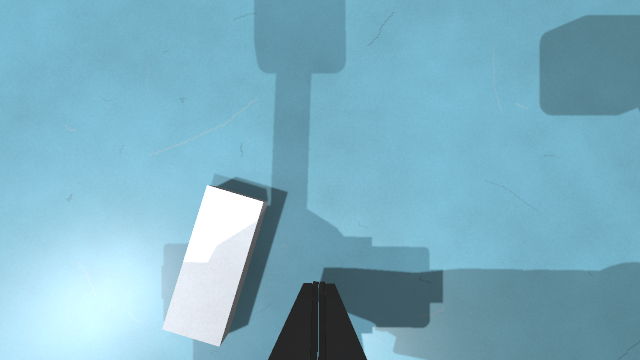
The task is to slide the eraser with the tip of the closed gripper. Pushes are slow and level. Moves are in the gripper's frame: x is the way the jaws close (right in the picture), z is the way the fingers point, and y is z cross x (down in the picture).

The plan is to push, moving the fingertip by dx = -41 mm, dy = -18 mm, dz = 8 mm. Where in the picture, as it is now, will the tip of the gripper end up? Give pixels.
(219, 245)

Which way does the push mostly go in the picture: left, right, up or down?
left

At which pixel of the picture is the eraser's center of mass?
(218, 261)

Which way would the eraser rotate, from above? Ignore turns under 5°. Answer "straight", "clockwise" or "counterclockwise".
counterclockwise

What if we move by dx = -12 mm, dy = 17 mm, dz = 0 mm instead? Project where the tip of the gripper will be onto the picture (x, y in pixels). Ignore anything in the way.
(291, 327)

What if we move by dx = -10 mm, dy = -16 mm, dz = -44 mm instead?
(283, 349)

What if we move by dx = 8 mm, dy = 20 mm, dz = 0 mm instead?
(336, 333)

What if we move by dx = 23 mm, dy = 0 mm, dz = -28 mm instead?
(386, 348)
